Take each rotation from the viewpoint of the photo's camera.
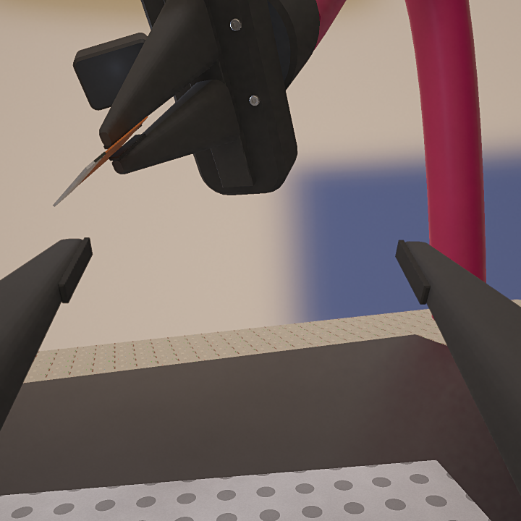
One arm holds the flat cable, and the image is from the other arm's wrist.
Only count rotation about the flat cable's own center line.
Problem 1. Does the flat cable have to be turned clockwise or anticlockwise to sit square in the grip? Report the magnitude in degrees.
clockwise, 31°

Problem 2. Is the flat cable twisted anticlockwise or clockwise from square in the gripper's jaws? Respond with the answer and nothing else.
anticlockwise

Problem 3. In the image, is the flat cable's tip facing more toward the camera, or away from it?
toward
